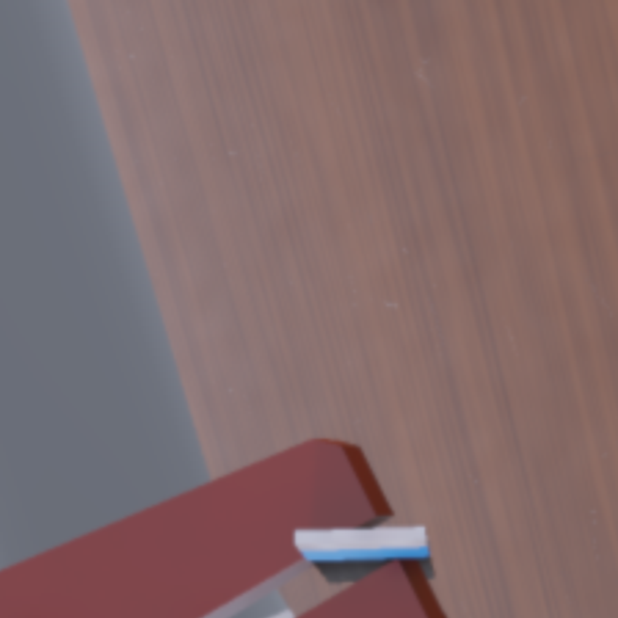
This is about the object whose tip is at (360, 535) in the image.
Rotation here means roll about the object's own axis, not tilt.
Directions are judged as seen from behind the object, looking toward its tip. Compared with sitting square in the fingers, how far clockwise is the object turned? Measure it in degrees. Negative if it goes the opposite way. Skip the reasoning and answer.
-27
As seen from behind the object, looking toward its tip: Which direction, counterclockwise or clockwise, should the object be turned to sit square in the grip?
Clockwise
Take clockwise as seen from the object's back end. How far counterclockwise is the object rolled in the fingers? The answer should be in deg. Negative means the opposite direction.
27
